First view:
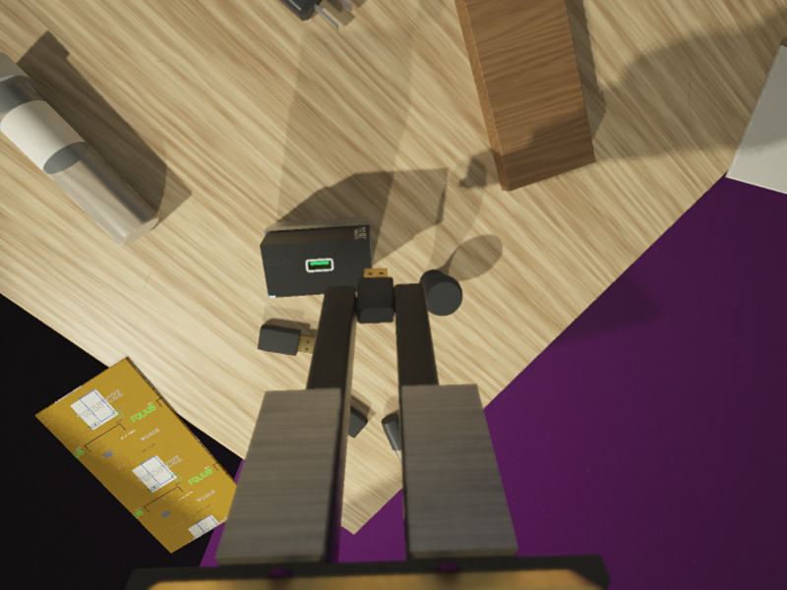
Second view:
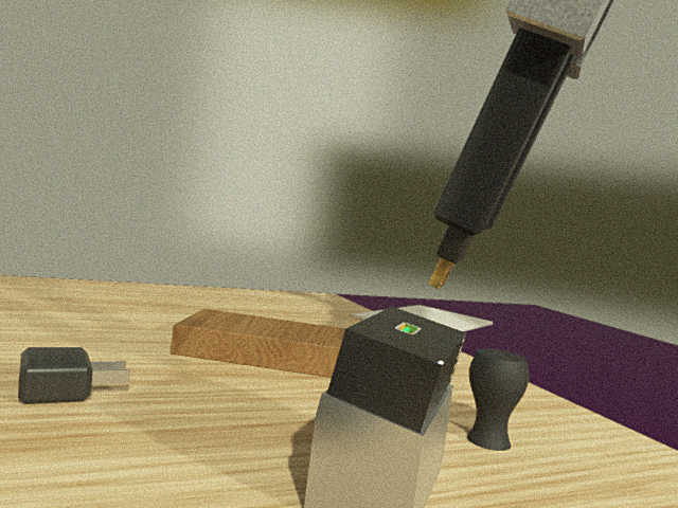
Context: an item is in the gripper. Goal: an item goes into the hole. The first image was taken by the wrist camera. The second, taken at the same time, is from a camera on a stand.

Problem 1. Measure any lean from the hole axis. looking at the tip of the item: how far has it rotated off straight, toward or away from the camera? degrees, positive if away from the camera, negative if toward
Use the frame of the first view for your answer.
-9°
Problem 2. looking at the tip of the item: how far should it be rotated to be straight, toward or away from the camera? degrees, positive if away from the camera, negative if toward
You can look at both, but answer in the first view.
+9°
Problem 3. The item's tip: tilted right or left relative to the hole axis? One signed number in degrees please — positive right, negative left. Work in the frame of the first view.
+3
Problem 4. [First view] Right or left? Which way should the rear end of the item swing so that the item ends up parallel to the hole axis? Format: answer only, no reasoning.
Right
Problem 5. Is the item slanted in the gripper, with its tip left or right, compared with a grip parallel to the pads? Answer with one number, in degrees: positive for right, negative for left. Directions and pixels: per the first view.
0
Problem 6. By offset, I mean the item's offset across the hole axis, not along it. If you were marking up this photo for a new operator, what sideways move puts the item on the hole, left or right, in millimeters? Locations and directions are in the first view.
Left, 30 mm
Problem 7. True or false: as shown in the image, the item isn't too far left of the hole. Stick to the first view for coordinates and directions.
True
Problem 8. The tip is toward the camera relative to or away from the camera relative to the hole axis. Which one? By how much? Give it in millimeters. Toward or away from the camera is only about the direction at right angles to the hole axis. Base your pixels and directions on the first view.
Toward, 2 mm
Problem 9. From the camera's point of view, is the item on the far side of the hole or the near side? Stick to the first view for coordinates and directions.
The near side
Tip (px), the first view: [376, 271]
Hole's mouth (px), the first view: [319, 265]
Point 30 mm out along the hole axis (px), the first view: [315, 287]
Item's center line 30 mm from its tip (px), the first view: [375, 305]
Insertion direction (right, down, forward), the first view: [-0.08, -0.41, 0.91]
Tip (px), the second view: [436, 284]
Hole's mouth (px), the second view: [408, 328]
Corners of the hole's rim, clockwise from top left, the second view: [396, 328], [405, 323], [419, 328], [411, 334]
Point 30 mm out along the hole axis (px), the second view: [433, 245]
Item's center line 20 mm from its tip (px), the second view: [458, 238]
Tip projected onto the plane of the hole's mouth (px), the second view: [426, 317]
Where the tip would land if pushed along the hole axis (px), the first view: [374, 262]
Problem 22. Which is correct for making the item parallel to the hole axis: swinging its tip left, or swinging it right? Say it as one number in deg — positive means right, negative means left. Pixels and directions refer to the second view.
+8
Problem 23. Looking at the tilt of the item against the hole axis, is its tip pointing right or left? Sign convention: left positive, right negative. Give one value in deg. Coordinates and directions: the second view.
+8
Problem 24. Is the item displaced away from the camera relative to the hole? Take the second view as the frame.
Yes
